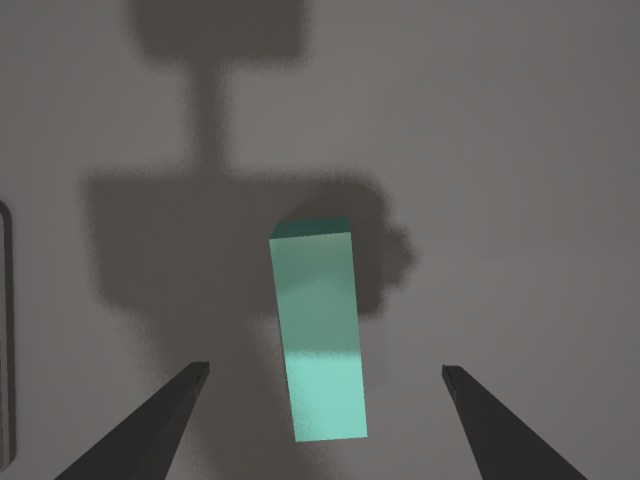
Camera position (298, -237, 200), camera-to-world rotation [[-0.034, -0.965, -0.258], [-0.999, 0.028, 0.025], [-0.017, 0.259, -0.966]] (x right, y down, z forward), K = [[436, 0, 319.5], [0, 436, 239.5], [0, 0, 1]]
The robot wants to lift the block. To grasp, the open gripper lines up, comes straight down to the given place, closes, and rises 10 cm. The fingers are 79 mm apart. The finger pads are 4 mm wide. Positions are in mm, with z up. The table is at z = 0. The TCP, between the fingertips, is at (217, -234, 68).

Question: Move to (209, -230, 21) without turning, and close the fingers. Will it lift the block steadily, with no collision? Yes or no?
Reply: Yes

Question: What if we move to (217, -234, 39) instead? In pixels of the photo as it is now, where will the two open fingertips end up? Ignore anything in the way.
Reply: (228, 327) and (423, 330)
